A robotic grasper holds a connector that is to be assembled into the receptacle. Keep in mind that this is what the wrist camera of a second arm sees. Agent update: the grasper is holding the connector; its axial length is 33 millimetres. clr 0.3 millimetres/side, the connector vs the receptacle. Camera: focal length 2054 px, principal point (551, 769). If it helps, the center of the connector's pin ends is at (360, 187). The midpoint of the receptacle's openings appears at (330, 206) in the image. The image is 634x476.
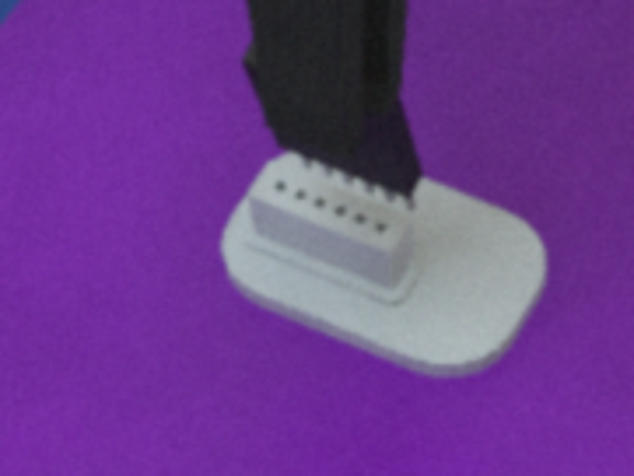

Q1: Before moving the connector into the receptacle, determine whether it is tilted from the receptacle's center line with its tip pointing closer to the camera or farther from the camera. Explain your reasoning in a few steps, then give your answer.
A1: If it were straight, the connector would be seen about 41° from end-on
It's seen about 29° from end-on
Its top leans 41 - 29 = 12° closer to the camera, so its tip points farther from the camera
Answer: farther

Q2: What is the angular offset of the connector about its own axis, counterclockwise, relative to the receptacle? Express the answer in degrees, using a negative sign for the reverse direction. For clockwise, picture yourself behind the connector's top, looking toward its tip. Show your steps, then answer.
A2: Across its tip, its midline runs from (306, 165) to (414, 209)
Matched to the receptacle, that would run from (306, 164) to (414, 209)
So it's rolled about 1° counterclockwise
Answer: 1

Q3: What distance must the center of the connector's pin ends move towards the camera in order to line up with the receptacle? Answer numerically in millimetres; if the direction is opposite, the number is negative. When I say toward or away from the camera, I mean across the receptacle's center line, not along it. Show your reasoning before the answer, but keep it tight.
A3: Tip at (360, 187), receptacle at (330, 206)
Gap along the axis ≈ 7.5 mm
Pushed straight in, it lands at (363, 219)
Its miss has a component of 16.2 px closer to the camera
Scale that way ≈ 5.1 px/mm
Offset = 16.2 / 5.1 = 3.2 mm
Answer: -3.2

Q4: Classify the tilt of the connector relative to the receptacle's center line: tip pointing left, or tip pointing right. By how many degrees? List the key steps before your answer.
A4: Tip at (360, 187)
10 mm back along its center line: (348, 155)
If it were straight, that would be at (356, 141)
The difference has a component of 9.1 px left
At about 6.82 px/mm, that's 9.1 / 6.82 = 1.3 mm
Its top leans asin(1.3 / 10) = 7° that way, so its tip points right
Answer: right, 7°
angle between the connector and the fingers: 22°
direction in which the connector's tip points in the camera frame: [0.08, 0.19, 0.98]
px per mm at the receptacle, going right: 6.5
